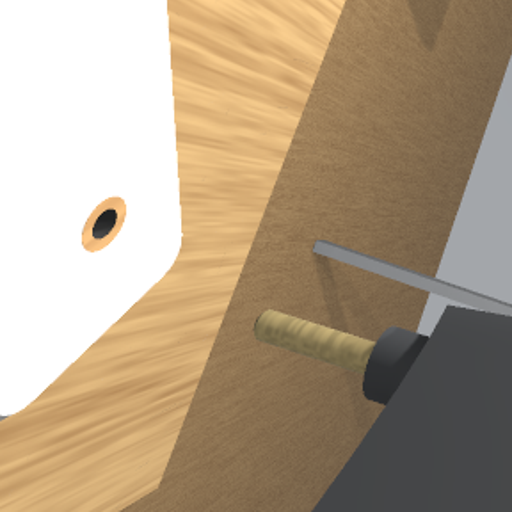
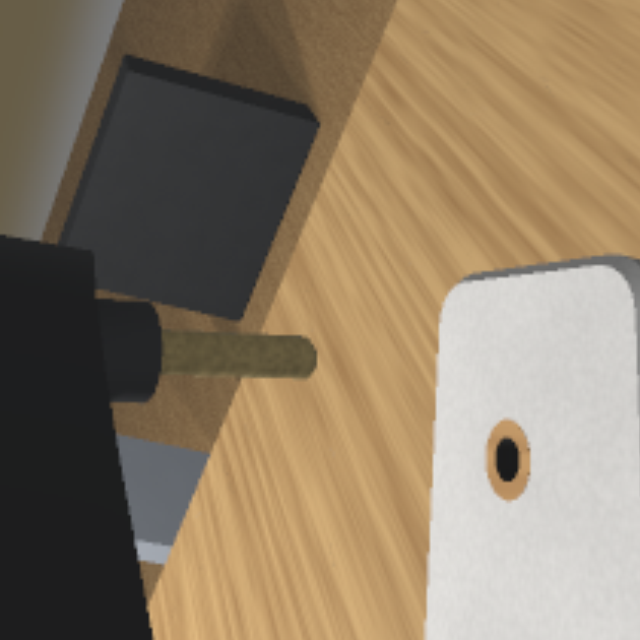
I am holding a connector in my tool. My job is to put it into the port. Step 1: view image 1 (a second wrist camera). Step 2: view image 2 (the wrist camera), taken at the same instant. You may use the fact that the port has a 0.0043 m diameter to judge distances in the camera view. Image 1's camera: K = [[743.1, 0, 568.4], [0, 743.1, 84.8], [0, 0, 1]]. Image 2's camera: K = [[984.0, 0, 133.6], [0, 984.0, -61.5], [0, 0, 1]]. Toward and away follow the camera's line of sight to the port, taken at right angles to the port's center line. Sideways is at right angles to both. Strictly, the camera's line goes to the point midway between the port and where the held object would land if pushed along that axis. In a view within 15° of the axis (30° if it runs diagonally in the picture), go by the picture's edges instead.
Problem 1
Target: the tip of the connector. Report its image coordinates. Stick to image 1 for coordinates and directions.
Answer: (260, 323)

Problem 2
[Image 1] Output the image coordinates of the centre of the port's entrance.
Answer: (104, 223)

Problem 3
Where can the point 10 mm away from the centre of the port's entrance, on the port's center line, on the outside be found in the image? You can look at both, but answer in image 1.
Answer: (171, 247)

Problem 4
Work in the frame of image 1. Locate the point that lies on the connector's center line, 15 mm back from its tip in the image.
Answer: (361, 355)

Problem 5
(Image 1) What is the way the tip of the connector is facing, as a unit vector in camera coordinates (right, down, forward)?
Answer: [-0.95, -0.19, 0.25]

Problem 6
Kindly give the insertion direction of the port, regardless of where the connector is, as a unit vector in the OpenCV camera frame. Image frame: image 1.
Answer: [-0.95, -0.29, 0.10]

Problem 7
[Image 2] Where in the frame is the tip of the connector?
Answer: (310, 357)

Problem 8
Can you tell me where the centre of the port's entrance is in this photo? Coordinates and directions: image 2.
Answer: (507, 459)

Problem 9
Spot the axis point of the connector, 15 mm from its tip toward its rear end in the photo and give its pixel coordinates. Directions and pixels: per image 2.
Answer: (173, 352)

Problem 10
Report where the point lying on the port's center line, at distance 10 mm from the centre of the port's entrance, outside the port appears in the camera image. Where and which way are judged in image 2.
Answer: (423, 440)

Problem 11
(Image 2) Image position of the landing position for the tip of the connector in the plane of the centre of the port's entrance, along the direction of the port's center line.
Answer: (522, 406)

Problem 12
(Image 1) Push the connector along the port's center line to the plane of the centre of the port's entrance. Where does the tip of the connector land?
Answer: (94, 264)

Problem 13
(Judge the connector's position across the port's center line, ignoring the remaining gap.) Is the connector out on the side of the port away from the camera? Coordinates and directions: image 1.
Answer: Yes

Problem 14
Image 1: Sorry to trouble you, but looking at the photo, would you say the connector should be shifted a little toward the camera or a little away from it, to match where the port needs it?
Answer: toward

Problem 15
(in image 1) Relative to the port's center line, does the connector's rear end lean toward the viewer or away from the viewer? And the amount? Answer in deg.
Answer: toward, 10°

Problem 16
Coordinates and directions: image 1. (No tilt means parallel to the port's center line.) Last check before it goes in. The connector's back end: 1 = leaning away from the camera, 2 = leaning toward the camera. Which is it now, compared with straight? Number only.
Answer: 2

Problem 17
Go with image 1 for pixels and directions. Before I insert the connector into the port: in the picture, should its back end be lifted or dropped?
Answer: Dropped

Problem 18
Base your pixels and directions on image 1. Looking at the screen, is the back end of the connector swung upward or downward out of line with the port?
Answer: upward

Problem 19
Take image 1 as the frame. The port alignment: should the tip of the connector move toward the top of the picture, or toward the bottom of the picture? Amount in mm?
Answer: up, 5 mm

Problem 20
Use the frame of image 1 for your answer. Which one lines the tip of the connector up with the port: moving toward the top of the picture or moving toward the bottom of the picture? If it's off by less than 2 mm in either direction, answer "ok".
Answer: up

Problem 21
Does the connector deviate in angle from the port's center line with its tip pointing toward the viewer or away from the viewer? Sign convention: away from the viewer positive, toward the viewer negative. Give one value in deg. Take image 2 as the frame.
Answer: +5

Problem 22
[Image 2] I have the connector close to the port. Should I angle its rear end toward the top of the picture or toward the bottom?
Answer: Top

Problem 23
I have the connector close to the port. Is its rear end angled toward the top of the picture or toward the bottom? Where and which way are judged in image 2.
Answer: Bottom
